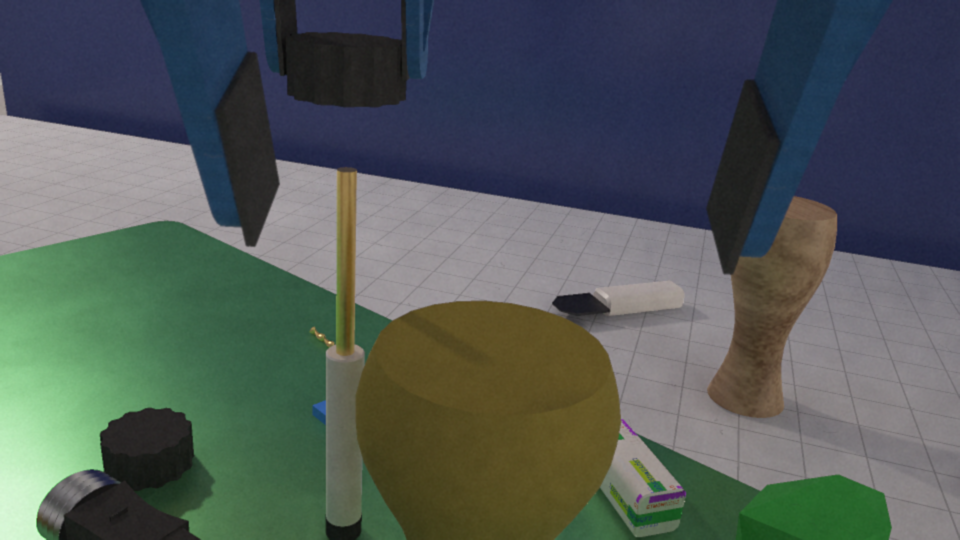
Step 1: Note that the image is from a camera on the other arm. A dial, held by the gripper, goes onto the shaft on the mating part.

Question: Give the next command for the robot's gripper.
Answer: It's lined up and straight, so slide it straight on.
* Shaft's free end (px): (346, 169)
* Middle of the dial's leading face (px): (347, 96)
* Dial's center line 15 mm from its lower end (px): (347, 45)
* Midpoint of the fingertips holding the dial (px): (349, 74)
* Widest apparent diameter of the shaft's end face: 20 px
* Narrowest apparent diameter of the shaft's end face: 5 px
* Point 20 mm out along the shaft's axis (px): (347, 107)
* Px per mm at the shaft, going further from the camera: 0.8
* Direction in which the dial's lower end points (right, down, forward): [-0.07, 0.92, 0.38]
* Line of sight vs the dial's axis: 79.6°
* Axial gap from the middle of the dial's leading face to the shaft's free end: 23.4 mm
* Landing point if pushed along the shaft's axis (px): (346, 169)
